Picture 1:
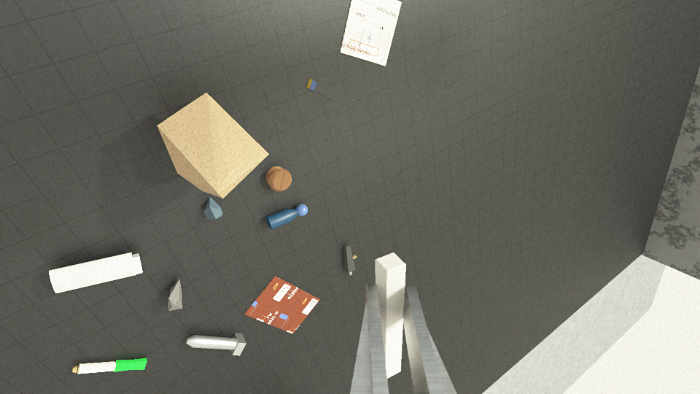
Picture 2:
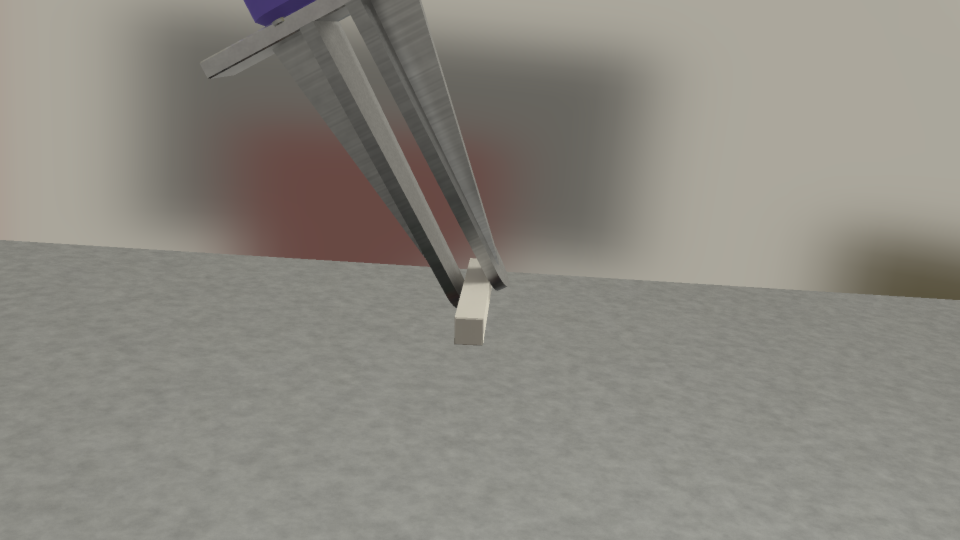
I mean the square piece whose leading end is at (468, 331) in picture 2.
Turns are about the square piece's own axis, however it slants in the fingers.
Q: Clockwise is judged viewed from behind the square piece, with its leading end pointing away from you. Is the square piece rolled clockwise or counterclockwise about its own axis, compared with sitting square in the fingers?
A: Counterclockwise
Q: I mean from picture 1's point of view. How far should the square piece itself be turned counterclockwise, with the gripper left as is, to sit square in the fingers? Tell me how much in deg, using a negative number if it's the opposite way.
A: -27.8
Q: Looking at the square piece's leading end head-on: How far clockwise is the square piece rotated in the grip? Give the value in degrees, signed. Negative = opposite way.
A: 27.8
